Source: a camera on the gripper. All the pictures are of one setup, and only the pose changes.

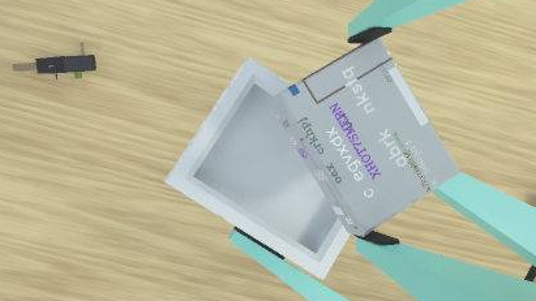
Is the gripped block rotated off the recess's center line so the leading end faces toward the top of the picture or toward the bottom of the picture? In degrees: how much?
down, 2 degrees
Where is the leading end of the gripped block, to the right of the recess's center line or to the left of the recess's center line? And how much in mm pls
right, 18 mm

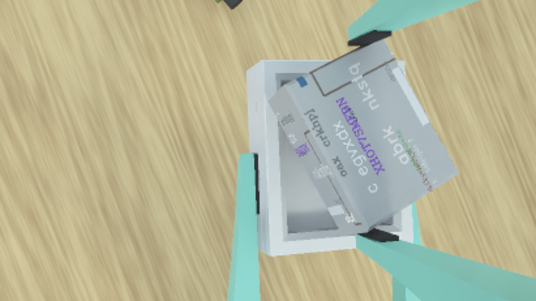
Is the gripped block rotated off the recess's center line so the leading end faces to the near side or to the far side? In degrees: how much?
near side, 1 degree
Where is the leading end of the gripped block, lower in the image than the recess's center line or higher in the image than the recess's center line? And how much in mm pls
higher, 3 mm

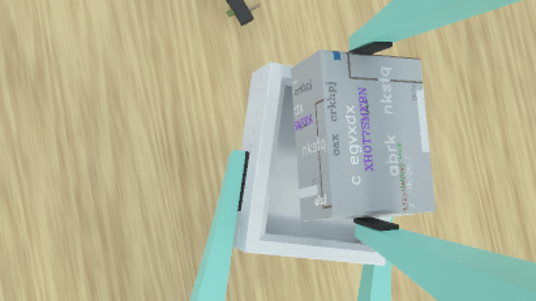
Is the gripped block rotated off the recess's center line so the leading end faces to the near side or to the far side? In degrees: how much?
near side, 8 degrees
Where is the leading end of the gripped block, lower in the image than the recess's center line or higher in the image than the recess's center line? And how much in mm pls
higher, 6 mm

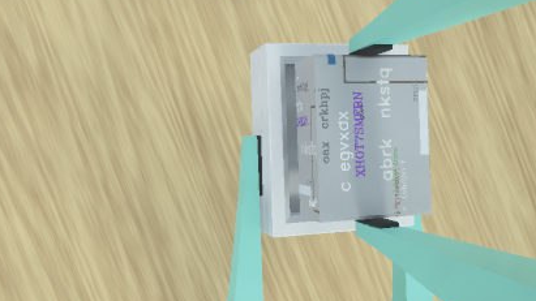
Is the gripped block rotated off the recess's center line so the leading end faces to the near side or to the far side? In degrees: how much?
0 degrees
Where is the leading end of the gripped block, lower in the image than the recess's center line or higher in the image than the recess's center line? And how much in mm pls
0 mm

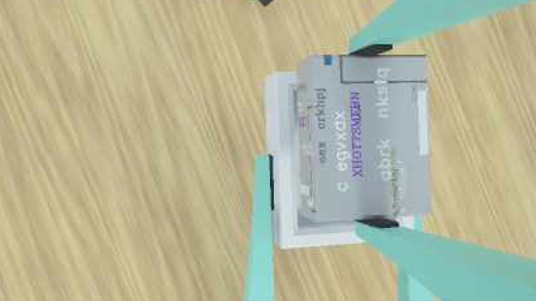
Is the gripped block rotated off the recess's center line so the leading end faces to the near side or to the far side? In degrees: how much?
0 degrees
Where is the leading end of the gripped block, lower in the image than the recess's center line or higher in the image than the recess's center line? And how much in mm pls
higher, 6 mm

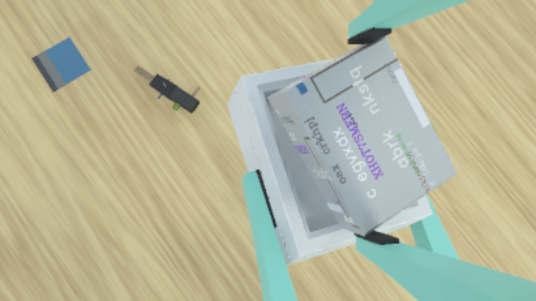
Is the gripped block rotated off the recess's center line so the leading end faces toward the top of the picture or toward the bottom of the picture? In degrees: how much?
up, 19 degrees
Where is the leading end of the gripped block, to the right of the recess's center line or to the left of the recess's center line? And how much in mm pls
0 mm

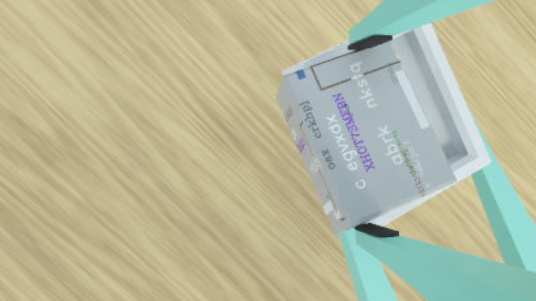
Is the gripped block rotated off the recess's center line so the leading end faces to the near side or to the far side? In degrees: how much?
far side, 7 degrees
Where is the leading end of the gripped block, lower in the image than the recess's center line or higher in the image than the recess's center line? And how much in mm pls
lower, 9 mm

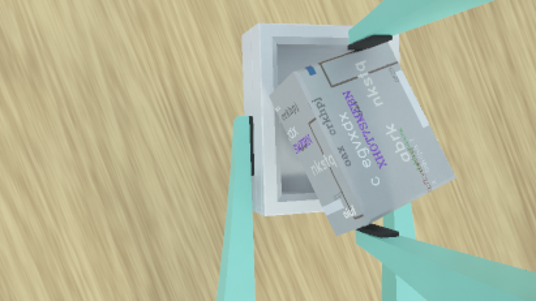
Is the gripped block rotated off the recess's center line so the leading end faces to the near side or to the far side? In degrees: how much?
near side, 7 degrees
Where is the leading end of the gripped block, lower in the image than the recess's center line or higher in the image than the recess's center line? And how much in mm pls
lower, 9 mm
